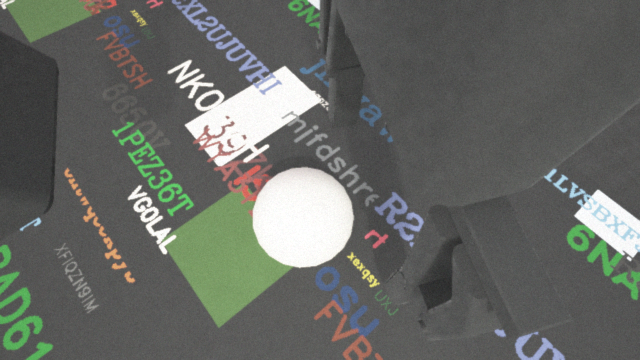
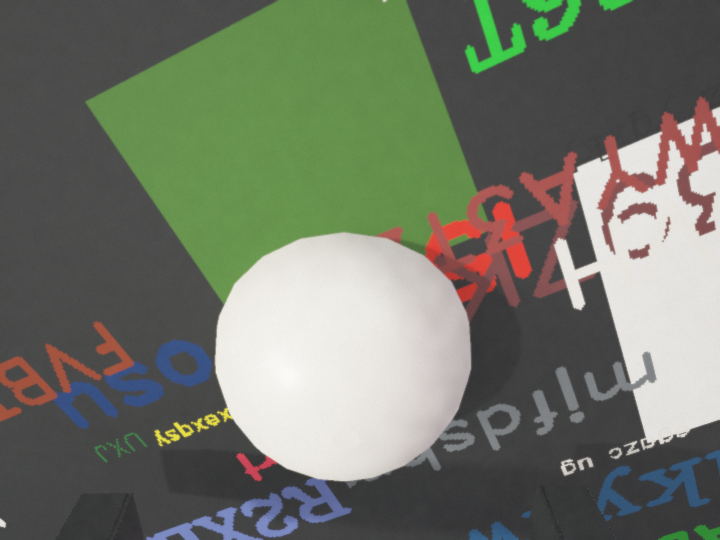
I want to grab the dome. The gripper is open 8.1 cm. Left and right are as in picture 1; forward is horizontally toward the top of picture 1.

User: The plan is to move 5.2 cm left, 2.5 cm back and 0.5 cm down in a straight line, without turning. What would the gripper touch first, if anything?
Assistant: Nothing
